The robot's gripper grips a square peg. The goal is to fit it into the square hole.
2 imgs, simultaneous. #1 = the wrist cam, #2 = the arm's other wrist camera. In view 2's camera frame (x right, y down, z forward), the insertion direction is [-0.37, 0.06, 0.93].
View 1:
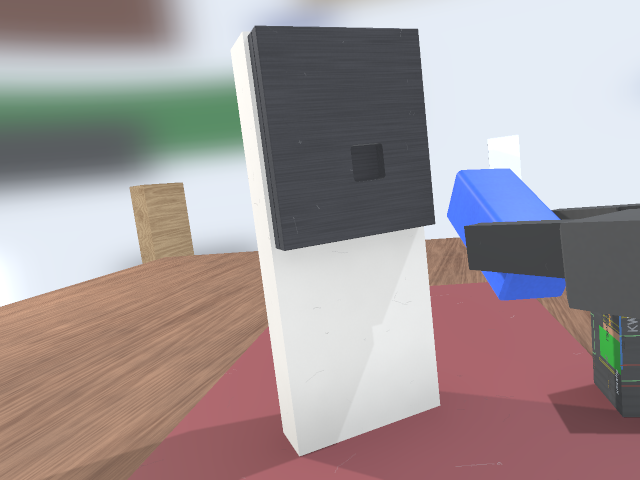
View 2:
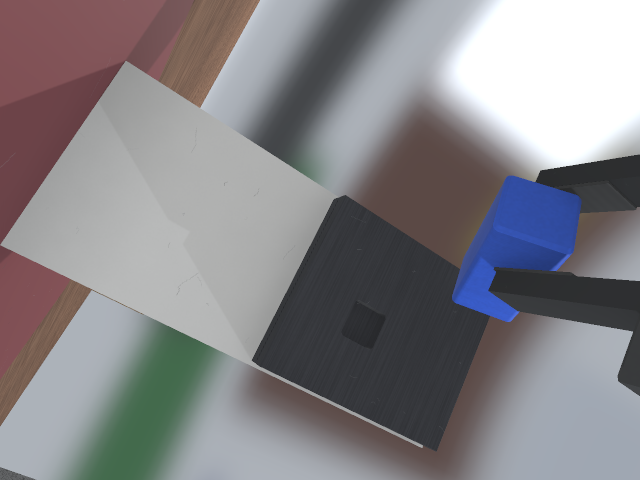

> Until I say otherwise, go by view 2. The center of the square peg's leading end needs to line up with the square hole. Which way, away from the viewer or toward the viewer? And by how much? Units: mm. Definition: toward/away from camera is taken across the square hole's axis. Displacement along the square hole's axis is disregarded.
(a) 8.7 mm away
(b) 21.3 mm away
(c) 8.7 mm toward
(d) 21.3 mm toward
a
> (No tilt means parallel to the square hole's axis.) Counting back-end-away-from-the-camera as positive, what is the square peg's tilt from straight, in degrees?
-25 degrees
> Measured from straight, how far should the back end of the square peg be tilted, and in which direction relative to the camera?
25°, away from the camera
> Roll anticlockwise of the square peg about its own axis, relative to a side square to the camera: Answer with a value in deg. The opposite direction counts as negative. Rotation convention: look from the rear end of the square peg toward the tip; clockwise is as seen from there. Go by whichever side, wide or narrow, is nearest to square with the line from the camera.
16
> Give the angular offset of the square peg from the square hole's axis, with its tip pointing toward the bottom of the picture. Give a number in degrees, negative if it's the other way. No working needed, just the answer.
25
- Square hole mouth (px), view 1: (368, 162)
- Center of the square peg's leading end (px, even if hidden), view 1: (477, 192)
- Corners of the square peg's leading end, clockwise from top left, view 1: (458, 171), (507, 169), (494, 212), (448, 214)
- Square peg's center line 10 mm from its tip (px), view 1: (493, 213)
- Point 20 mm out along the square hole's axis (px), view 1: (392, 157)
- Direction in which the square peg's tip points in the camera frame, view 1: [-0.12, -0.59, 0.80]
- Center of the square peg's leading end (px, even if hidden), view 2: (486, 288)
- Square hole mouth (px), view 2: (364, 324)
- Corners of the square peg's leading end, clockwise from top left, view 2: (466, 258), (517, 276), (507, 320), (453, 300)
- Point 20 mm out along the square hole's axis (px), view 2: (388, 330)
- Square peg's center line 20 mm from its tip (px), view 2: (514, 246)
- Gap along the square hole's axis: 79.7 mm
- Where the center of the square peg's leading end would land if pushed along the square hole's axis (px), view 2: (350, 281)
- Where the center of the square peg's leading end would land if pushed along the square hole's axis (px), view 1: (345, 197)
